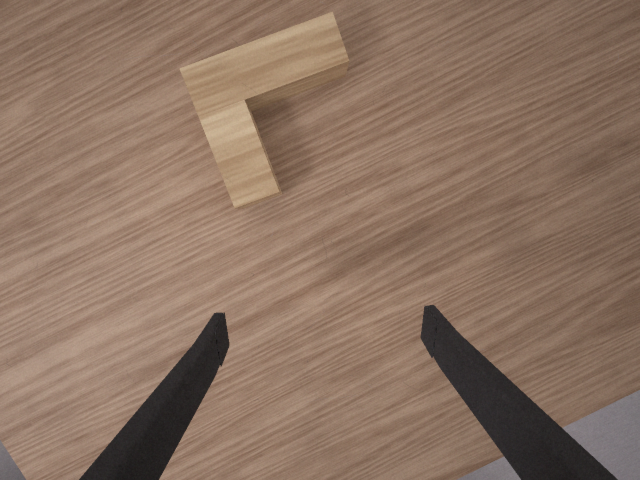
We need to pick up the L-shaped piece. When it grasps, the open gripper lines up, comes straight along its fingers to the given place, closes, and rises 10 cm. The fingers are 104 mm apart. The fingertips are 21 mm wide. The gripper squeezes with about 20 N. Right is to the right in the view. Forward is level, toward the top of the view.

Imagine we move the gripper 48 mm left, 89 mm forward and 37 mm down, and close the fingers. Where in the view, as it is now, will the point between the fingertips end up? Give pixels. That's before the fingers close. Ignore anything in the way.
(246, 167)

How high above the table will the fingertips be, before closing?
11 mm

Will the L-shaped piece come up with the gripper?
Yes
